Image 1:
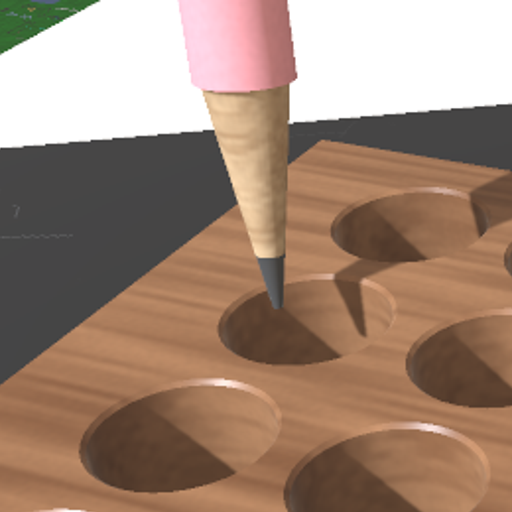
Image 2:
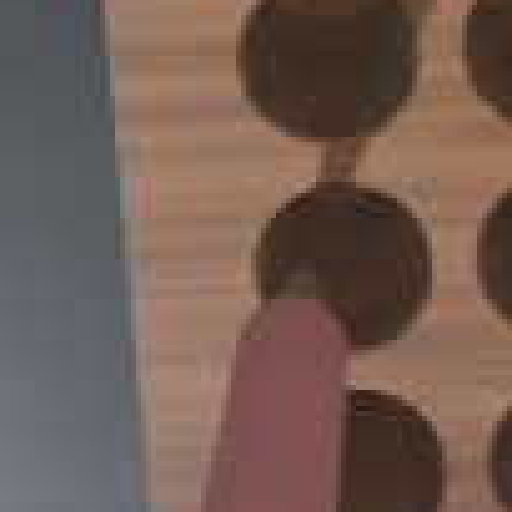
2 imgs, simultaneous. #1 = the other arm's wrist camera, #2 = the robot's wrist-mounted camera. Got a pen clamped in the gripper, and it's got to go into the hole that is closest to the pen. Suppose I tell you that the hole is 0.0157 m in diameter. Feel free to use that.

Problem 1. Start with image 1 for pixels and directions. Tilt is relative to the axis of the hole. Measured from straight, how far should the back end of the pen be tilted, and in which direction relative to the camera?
9°, toward the camera
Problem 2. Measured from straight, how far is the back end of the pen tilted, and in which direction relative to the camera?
9°, away from the camera
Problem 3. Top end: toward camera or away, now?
away
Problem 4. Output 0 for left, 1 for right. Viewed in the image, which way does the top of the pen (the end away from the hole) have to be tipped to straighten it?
0
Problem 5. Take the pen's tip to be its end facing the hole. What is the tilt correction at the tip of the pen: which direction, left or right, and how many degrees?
Right, 3°
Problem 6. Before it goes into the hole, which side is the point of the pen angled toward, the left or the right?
It's angled toward the left.
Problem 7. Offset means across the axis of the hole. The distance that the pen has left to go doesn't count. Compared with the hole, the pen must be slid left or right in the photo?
Right
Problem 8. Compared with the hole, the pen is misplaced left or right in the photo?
Left
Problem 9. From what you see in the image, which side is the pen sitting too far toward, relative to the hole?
The left
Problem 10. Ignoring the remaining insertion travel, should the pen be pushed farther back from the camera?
No.
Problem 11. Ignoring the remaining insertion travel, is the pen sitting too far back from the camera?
Yes.
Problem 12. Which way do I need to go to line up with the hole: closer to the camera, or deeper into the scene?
Closer to the camera.
